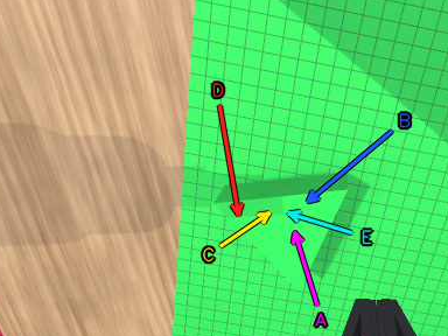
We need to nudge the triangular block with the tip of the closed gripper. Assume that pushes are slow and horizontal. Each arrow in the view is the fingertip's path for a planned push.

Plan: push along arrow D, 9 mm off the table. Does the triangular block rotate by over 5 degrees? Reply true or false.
true
